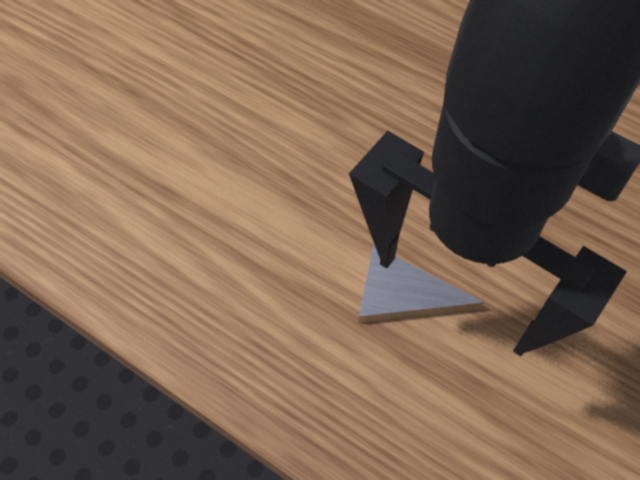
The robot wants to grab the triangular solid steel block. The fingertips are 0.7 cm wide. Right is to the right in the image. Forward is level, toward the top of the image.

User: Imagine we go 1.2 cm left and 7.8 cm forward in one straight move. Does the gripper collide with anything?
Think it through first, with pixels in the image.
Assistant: Path of the gripper's tip: (451, 303) to (424, 201)
Height above the table: 9.1 cm to 9.1 cm
Nothing is in the way.
Answer: No.
